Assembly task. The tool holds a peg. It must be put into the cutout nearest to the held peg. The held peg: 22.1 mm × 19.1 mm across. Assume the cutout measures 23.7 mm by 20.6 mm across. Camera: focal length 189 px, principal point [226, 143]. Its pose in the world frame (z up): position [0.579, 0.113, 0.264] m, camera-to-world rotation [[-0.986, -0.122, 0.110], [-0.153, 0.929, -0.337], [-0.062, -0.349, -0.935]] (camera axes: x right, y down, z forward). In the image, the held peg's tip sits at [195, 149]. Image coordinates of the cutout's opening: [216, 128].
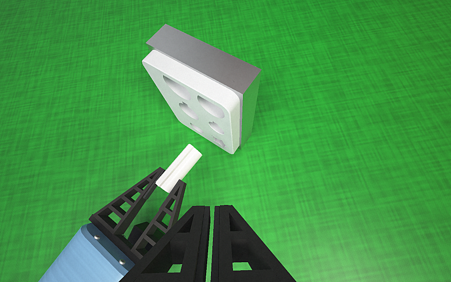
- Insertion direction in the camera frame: [0.56, -0.79, 0.26]
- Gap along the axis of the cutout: 32.3 mm
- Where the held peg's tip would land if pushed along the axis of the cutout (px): [212, 126]
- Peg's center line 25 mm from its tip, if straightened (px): [180, 168]
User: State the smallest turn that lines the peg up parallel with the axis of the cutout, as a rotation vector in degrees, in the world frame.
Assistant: [1, 0, 4]
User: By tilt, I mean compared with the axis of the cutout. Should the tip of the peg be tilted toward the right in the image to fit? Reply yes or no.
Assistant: no
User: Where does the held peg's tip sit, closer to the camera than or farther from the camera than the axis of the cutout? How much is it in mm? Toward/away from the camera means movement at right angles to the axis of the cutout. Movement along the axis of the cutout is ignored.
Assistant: Hard to tell from this view: somewhere between 4.0 mm closer and 12.0 mm farther. I'd look again from closer, or from another side.
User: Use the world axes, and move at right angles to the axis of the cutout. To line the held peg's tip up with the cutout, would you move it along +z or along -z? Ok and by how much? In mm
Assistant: Hard to tell from this view: probably between 4.0 mm -z and 7.0 mm +z. A closer look or another angle would help.
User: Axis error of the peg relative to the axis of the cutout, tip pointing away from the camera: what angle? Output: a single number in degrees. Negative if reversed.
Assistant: -2
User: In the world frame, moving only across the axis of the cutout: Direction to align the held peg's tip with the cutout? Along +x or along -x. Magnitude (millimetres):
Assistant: 4.6 mm -x
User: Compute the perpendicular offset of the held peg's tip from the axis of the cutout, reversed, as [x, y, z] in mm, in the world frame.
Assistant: [-4.6, 2.2, 2.1]
